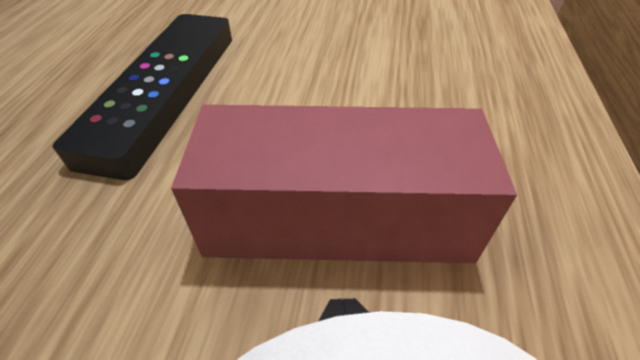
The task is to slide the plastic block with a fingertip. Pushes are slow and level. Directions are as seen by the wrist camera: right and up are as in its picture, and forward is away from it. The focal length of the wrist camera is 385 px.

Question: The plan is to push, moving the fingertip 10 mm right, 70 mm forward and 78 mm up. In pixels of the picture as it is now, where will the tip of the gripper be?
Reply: (353, 122)

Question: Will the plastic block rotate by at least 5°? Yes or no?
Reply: Yes

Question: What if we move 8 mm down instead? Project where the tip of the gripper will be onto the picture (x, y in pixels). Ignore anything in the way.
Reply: (342, 326)

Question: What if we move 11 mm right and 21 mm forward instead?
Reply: (364, 288)

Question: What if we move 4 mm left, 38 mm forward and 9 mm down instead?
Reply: (329, 297)

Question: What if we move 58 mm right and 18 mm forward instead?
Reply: (478, 290)

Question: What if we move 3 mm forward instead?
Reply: (342, 302)
